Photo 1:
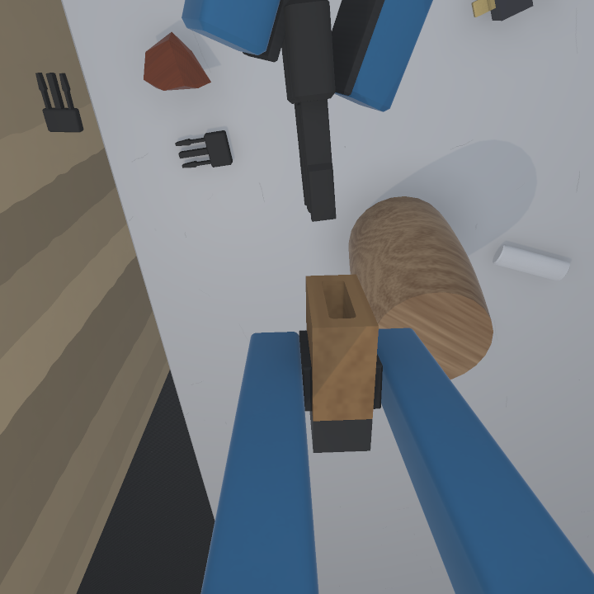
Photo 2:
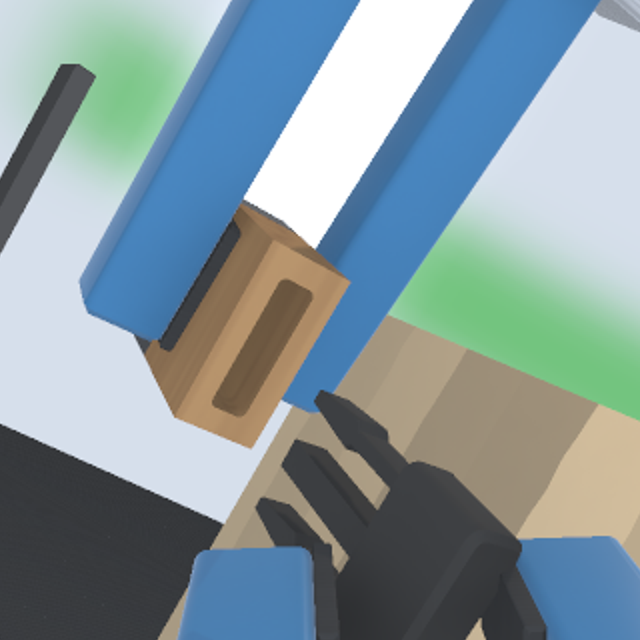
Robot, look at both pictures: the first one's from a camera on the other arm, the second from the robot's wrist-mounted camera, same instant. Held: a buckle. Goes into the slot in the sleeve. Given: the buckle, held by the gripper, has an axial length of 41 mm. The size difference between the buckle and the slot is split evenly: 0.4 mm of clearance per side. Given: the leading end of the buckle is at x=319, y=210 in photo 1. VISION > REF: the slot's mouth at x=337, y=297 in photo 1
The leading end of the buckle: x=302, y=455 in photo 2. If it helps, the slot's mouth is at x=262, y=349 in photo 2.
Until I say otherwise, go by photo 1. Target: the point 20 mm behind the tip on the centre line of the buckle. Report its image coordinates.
x=311, y=123
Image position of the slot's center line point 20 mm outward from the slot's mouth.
x=338, y=219
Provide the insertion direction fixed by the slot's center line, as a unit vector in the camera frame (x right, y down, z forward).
[0.02, 0.91, 0.41]
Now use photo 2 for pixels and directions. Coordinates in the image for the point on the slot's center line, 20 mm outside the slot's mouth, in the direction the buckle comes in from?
x=302, y=402
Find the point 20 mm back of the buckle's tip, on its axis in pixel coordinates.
x=362, y=531
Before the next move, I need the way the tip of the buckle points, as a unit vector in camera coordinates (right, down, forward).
[-0.39, -0.50, 0.77]
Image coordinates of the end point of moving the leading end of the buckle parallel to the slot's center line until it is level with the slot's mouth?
x=262, y=396
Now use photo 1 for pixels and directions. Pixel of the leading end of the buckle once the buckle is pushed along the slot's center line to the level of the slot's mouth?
x=319, y=287
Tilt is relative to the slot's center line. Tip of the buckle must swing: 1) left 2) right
1
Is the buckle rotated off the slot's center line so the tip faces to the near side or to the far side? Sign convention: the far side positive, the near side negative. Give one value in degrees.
0
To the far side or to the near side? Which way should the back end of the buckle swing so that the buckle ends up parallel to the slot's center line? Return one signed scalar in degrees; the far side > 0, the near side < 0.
0
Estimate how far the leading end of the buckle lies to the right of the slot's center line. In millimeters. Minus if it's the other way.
-4.8
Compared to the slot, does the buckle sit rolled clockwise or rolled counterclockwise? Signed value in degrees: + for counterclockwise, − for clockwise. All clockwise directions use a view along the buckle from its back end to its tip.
2
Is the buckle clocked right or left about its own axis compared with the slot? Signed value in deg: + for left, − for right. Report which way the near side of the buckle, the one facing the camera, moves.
-2
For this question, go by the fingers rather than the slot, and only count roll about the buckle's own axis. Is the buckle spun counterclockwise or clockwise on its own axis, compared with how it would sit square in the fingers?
clockwise
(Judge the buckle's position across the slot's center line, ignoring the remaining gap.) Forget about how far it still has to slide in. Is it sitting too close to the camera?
No
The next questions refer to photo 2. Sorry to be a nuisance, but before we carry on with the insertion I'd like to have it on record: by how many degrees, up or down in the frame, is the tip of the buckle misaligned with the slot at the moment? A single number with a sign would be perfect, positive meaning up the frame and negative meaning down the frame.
+3°
